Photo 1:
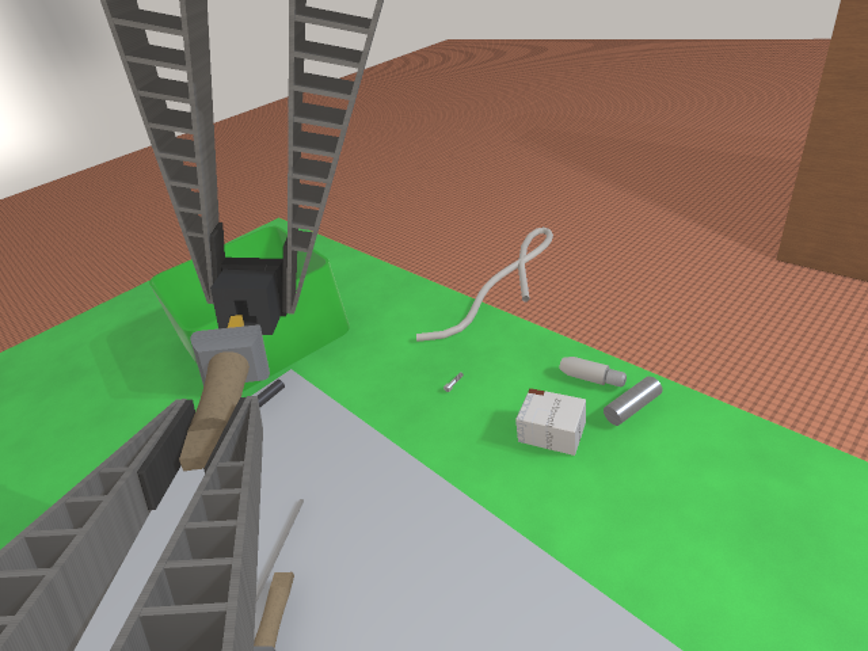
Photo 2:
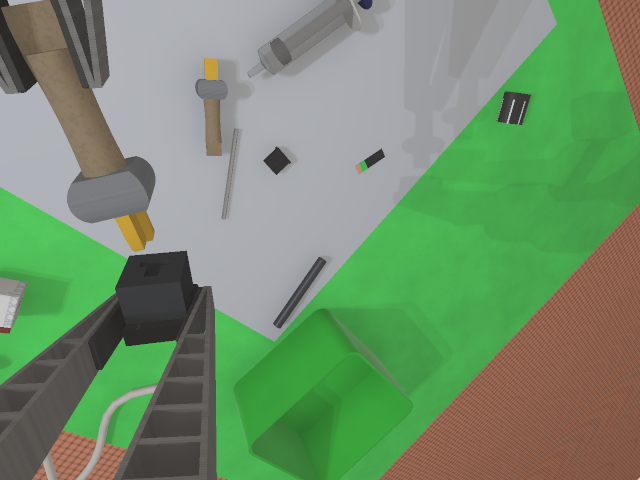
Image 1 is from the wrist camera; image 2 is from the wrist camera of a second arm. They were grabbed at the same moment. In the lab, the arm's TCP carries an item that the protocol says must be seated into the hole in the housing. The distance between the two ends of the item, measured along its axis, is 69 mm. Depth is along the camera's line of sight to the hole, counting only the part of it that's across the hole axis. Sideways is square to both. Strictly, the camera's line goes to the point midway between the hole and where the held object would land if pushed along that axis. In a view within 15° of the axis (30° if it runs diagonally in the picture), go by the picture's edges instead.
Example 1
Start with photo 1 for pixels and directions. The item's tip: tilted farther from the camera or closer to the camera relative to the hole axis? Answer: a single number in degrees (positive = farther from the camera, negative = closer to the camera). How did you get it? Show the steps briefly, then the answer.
If it were straight, the item would be seen about 36° from end-on
It's seen about 31° from end-on
Its tail end leans 36 - 31 = 5° closer to the camera, so its tip points farther from the camera
Final answer: 5
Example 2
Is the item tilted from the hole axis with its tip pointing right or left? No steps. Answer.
left
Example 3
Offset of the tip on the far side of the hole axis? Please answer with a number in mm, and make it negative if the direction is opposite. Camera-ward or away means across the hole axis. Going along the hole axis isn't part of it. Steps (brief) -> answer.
Photo 1: tip at (239, 324), hole at (242, 312)
Photo 2: tip at (141, 245), hole at (153, 268)
Let g be the gap along the axis, d the offset away from photo 1's camera, and s the offset to the right in photo 1
s ≈ 1.1 mm
In photo 1 it looks 4.3 mm out along the axis: 0.57 g + 0.82 d = 4.3
In photo 2 it looks 8.2 mm out along the axis: 0.86 g + 0.35 d + 0.38 s = 8.2
Solving: g = 9.6 mm, d = -1.5 mm
Final answer: -1.5
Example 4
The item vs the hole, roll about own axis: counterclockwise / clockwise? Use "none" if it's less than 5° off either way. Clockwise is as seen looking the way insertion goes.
none
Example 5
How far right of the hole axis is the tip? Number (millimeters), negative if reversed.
1.1
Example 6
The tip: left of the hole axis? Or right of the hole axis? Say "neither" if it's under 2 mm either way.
neither
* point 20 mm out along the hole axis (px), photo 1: (225, 342)
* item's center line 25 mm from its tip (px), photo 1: (229, 363)
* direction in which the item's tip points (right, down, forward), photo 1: [-0.18, -0.50, 0.85]
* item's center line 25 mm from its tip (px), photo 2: (108, 174)
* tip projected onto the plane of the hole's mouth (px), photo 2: (147, 269)
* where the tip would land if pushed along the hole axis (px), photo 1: (246, 310)
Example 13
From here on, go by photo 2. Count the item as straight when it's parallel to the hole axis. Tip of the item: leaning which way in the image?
Right
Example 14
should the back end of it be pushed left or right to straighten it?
right
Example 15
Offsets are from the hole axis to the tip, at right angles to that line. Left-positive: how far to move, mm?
-1.9 mm
